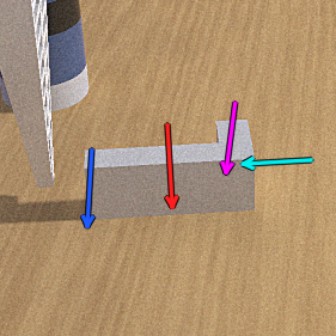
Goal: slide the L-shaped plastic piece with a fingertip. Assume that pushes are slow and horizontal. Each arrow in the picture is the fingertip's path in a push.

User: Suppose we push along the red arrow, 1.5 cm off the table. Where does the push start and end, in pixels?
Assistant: From [167, 124] to [172, 206]

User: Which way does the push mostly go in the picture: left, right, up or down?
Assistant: down

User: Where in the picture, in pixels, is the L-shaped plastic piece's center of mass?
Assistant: [183, 175]

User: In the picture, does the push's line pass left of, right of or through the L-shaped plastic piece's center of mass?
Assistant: Left of it

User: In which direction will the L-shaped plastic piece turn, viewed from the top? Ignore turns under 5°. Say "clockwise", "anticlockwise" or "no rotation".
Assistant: anticlockwise
